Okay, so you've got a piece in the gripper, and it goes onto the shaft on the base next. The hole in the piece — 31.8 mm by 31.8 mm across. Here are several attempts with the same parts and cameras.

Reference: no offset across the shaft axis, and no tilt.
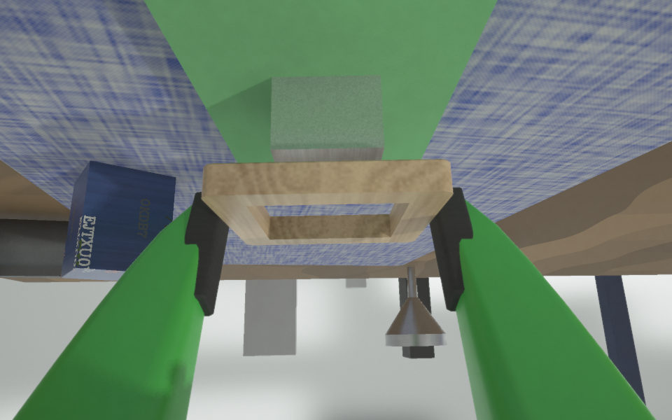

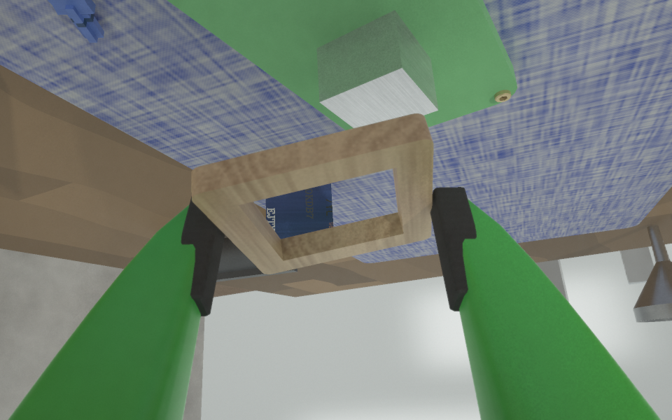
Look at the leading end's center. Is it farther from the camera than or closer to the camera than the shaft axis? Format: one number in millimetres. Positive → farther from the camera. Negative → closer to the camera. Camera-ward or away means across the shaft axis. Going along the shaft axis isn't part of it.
-11
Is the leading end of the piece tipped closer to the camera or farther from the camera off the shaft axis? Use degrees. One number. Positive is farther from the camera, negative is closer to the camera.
9
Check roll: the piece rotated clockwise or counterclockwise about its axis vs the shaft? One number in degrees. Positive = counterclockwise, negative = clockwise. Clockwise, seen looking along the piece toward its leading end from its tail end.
-24
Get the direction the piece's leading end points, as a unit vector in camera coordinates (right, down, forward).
[-0.16, -0.87, 0.47]

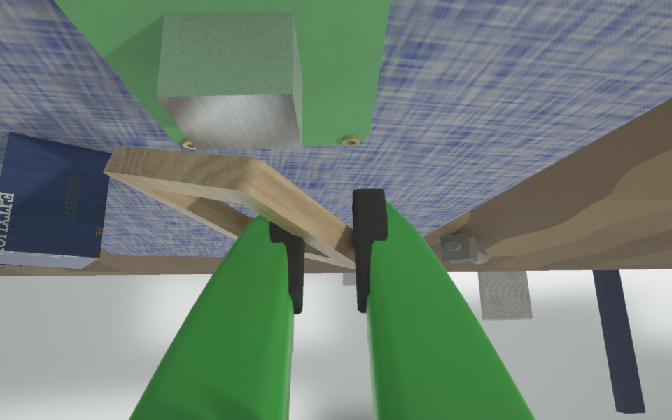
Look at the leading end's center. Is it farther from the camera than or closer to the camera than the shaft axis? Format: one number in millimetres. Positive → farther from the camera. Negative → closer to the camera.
16
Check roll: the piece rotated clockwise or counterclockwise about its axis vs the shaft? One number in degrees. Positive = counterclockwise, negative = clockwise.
31
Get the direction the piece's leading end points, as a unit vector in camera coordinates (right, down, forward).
[0.32, -0.91, 0.26]

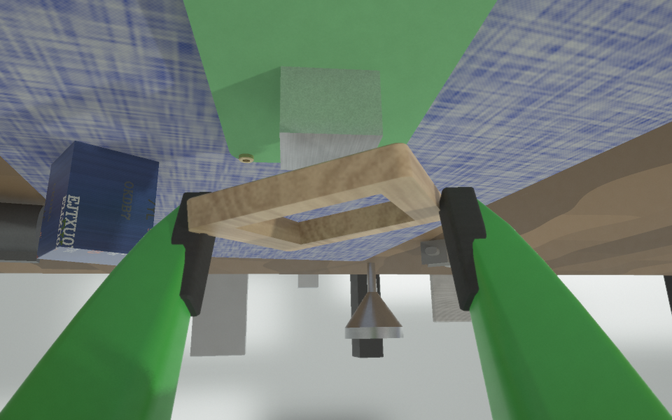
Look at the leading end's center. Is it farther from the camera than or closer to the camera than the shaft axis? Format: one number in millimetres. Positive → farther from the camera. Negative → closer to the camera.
-8
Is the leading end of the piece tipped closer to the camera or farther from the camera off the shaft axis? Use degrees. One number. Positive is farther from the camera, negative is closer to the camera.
-1
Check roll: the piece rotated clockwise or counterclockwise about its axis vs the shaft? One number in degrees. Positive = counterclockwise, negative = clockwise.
28
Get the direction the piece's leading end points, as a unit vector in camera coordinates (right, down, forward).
[-0.14, -0.96, 0.24]

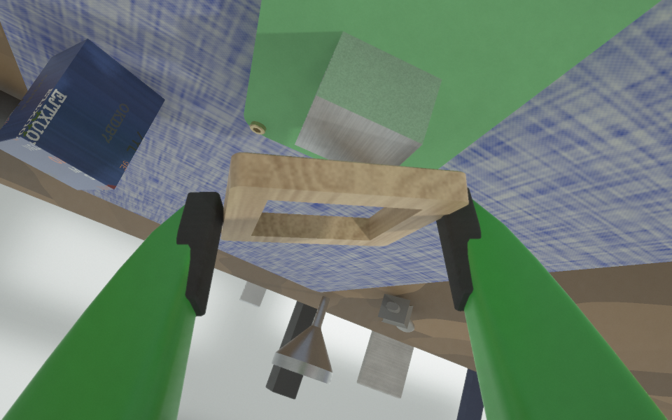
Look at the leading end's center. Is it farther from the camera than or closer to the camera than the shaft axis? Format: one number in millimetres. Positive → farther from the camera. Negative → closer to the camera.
6
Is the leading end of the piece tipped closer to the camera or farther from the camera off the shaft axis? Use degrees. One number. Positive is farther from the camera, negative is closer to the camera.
-4
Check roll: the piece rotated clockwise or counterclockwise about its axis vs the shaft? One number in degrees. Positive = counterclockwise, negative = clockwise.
-1
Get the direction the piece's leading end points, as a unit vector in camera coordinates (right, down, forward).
[-0.02, -0.96, 0.27]

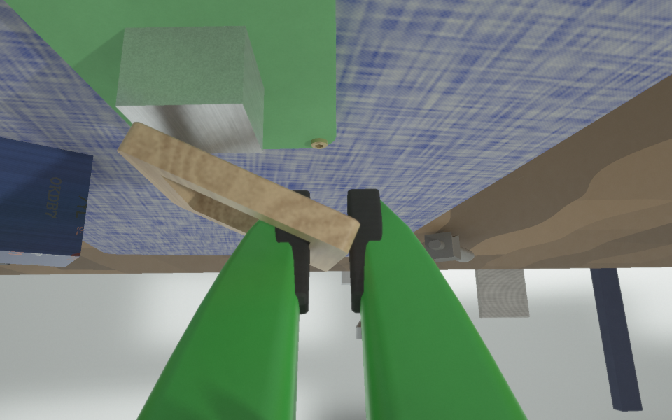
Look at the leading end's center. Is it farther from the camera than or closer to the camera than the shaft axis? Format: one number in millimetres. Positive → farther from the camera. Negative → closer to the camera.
8
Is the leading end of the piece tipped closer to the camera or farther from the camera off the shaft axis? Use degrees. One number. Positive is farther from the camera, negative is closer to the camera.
-7
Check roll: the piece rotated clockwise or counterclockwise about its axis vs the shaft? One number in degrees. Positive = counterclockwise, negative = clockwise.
-7
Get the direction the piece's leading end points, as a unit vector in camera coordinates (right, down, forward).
[0.40, -0.89, 0.24]

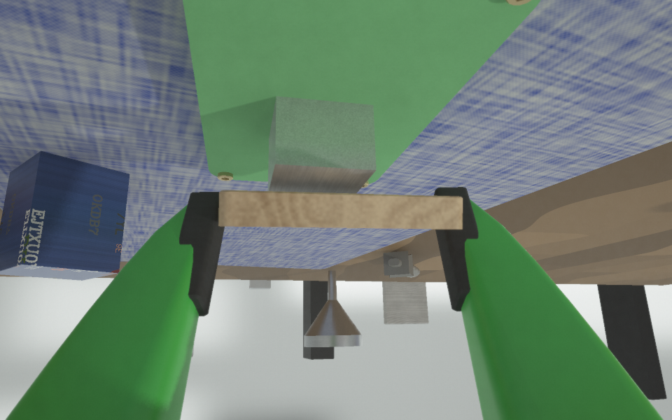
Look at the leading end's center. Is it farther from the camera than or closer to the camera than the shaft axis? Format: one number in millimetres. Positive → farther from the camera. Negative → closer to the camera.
-11
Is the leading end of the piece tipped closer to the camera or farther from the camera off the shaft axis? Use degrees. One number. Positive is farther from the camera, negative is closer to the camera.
-15
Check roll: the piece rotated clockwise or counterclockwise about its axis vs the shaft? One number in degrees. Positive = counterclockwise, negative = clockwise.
1
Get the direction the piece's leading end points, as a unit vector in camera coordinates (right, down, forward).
[0.02, -1.00, 0.02]

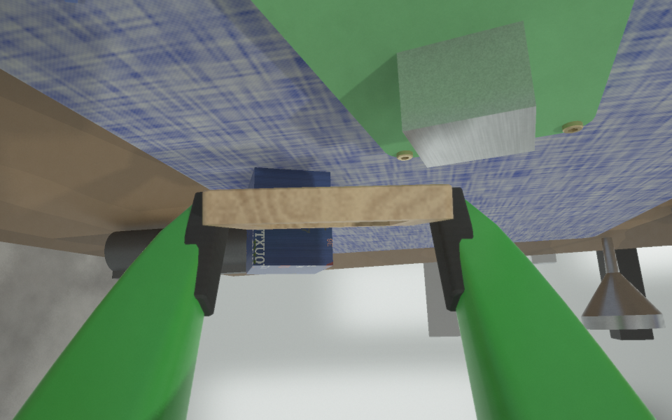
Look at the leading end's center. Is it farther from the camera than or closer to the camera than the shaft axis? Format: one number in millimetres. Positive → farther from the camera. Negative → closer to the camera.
8
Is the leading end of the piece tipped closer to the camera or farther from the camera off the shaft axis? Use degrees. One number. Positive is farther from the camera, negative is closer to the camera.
-10
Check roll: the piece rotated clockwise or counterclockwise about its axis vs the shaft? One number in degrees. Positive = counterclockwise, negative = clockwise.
-23
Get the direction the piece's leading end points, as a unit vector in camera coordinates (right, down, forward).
[-0.03, -1.00, 0.06]
